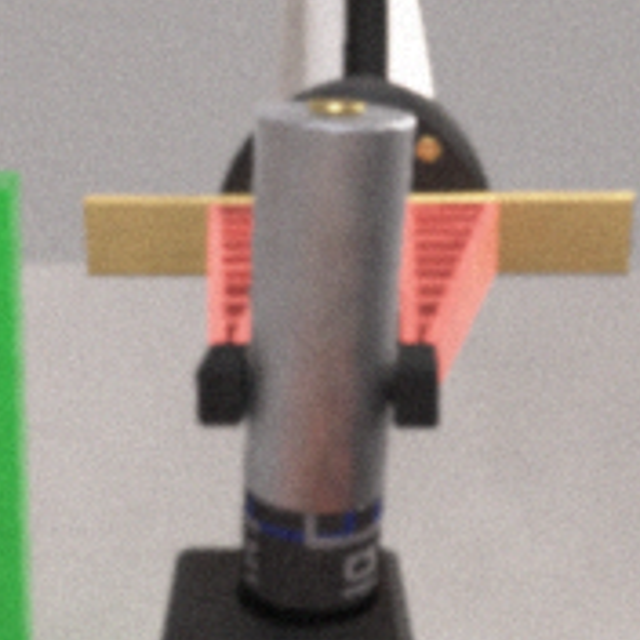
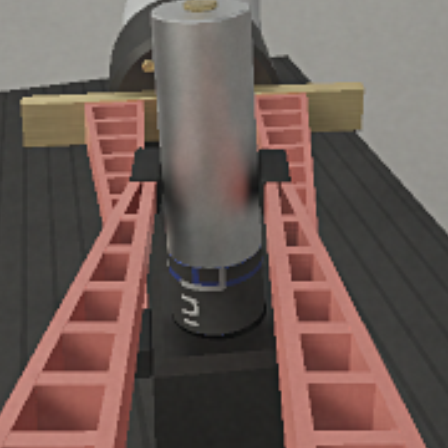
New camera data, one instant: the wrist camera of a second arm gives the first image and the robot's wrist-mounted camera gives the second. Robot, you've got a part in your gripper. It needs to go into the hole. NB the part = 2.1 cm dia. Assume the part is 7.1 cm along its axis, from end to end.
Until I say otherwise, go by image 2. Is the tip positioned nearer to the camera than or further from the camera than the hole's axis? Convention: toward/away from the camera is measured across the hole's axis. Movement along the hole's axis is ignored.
Nearer
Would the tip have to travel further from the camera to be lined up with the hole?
Yes
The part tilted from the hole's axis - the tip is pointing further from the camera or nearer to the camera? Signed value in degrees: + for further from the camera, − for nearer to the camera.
-2
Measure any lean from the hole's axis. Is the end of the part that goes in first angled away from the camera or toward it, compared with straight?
toward
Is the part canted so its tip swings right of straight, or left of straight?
Right
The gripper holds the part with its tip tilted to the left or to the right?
The tip is tilted to the right.
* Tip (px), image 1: (308, 575)
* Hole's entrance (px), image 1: (307, 591)
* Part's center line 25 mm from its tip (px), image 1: (317, 425)
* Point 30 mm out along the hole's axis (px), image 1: (308, 406)
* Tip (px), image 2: (218, 307)
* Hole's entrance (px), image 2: (218, 307)
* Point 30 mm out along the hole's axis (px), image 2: (218, 189)
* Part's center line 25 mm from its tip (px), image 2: (212, 205)
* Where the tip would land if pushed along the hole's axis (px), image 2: (218, 313)
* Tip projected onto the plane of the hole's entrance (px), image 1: (308, 585)
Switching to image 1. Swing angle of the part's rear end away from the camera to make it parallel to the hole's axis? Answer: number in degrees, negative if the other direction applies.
2
